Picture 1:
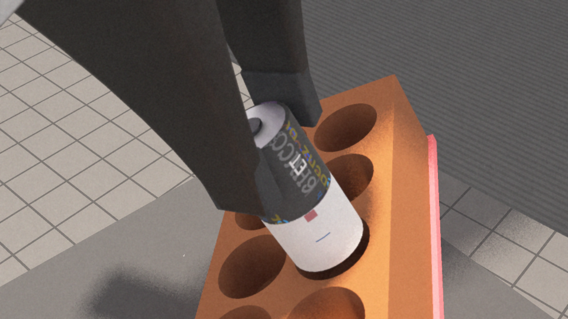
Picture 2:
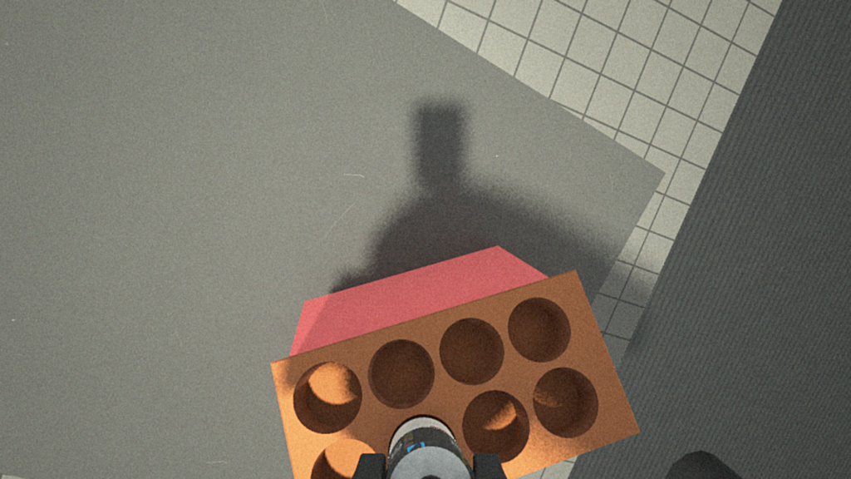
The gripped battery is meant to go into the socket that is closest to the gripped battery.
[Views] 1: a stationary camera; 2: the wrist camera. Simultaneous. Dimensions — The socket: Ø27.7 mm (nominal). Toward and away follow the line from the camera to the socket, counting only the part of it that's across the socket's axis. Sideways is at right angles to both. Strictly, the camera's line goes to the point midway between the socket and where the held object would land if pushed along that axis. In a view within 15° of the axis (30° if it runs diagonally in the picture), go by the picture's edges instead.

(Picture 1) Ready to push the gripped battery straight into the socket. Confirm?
Yes. It's lined up and straight, so push it straight in.
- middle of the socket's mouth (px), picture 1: (331, 245)
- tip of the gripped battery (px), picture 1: (327, 239)
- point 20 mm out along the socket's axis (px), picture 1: (303, 206)
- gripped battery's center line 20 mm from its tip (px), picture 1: (298, 199)
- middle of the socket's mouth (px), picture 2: (423, 451)
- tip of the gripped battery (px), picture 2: (423, 453)
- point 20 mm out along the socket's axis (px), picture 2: (425, 463)
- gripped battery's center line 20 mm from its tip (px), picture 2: (425, 466)
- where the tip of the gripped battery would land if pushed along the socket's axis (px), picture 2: (422, 451)
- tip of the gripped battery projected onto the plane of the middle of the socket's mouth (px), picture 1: (331, 245)
